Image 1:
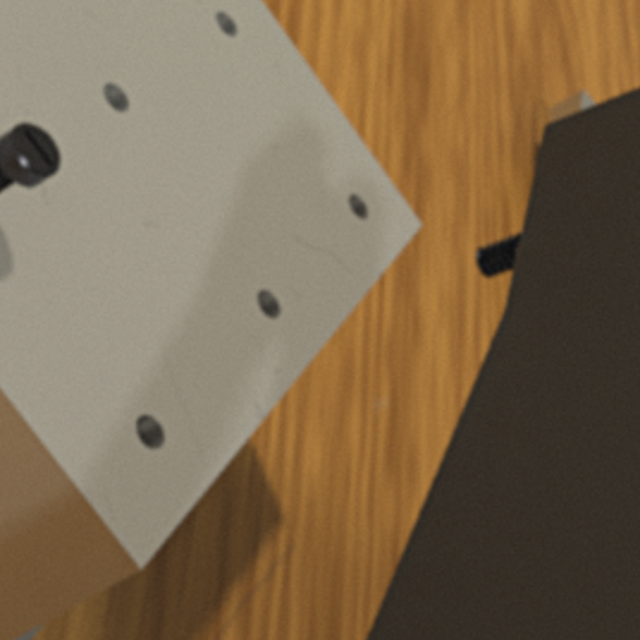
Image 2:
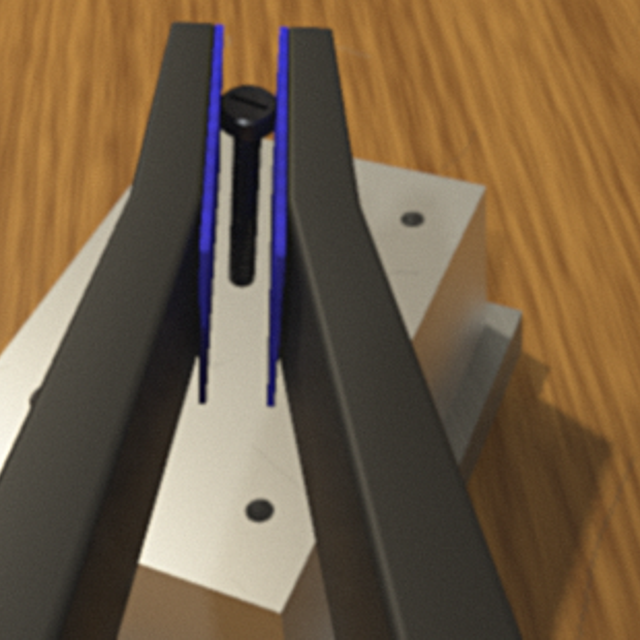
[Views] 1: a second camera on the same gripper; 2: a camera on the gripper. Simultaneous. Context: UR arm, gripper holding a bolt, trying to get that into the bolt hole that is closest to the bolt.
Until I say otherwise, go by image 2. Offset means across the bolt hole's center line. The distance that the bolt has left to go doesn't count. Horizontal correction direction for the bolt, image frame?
left
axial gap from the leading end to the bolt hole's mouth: 0.0402 m
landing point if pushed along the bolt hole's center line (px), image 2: [272, 520]
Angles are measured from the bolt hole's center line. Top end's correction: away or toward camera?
away
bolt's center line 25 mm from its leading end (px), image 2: [248, 104]
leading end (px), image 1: [483, 263]
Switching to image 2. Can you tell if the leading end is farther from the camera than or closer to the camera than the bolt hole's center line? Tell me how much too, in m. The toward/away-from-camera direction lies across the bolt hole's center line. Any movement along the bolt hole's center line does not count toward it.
closer, 0.0016 m
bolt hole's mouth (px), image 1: [150, 432]
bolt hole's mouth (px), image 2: [259, 510]
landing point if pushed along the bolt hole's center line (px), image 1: [159, 452]
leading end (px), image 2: [241, 278]
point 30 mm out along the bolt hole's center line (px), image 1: [385, 293]
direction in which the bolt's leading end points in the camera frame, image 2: [-0.02, 0.77, 0.64]
